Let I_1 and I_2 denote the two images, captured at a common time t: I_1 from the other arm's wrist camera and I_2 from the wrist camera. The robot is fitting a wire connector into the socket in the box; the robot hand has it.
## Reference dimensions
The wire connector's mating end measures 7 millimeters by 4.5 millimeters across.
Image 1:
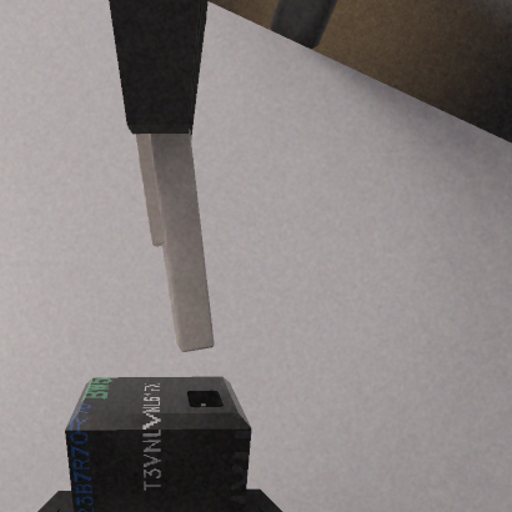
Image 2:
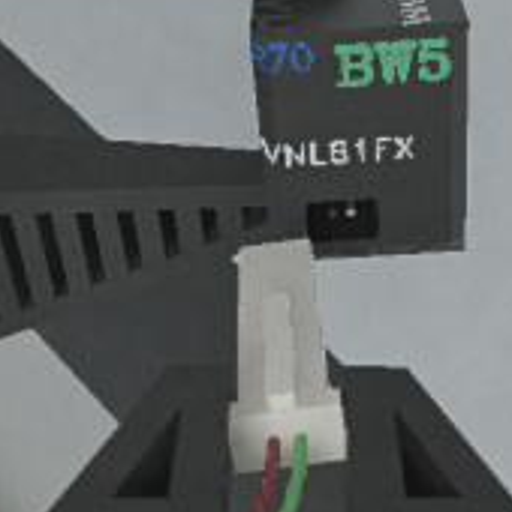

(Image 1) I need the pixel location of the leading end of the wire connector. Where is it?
[194, 345]
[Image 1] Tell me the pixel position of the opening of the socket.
[204, 398]
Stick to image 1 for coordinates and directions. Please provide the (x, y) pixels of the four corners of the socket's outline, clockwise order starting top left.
[186, 390], [217, 390], [224, 407], [189, 407]
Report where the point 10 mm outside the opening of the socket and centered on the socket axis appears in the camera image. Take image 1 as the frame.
[206, 336]
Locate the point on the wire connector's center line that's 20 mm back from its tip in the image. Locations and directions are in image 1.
[173, 182]
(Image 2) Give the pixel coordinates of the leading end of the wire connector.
[277, 261]
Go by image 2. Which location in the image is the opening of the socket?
[342, 220]
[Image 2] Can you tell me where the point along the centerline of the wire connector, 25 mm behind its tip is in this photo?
[285, 404]
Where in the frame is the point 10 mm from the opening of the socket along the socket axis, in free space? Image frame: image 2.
[346, 275]
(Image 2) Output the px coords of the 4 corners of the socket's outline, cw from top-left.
[304, 202], [378, 197], [379, 238], [308, 243]
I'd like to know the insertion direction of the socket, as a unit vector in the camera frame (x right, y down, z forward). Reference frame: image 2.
[0.00, -0.55, 0.83]
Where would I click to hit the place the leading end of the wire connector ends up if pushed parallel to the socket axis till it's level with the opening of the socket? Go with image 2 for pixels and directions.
[278, 206]
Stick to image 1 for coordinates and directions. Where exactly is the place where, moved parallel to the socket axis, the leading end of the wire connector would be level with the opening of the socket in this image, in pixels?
[192, 414]
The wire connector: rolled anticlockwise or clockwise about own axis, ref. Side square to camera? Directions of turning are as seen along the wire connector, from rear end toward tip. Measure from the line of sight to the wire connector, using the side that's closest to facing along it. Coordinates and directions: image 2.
Anticlockwise
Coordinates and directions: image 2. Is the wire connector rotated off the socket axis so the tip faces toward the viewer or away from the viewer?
Away
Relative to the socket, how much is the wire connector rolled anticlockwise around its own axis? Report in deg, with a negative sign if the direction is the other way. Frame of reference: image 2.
4
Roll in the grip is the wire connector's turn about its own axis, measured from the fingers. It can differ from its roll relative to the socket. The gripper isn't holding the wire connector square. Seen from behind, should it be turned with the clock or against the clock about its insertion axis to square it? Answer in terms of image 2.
It should be turned with the clock.
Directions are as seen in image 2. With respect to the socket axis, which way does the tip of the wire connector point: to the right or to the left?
Left
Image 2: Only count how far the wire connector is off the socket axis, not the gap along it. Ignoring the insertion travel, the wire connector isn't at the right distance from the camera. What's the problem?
It's too close to the camera.
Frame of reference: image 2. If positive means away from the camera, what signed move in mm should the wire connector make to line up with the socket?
+2 mm
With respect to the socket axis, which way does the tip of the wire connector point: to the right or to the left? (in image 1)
Right
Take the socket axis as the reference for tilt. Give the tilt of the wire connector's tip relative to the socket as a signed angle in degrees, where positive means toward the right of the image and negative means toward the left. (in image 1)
+9°
